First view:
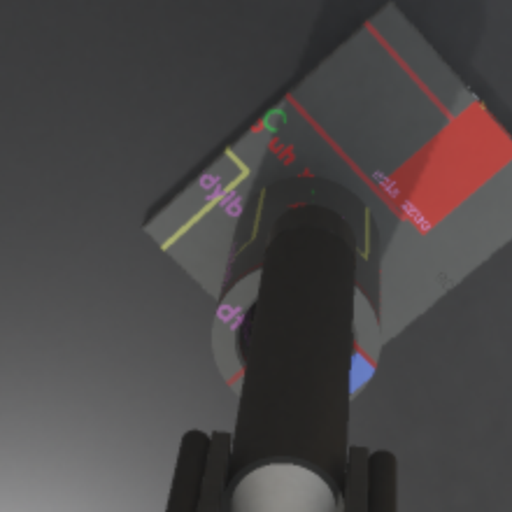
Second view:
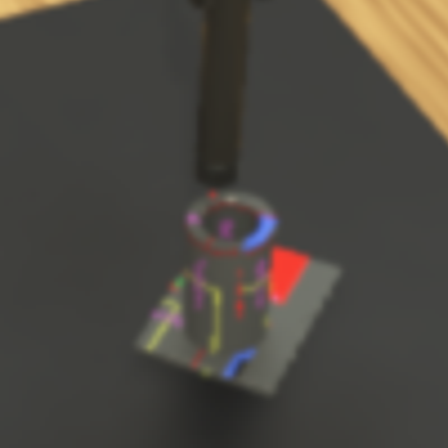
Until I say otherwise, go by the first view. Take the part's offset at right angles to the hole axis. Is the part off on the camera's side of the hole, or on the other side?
the camera's side
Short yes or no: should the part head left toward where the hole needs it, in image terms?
Yes
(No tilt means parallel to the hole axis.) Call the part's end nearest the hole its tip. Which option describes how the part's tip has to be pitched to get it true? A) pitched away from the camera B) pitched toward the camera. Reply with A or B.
A
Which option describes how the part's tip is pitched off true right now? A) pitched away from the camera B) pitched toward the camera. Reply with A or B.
B
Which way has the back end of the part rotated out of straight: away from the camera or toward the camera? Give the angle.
Away from the camera, 2°
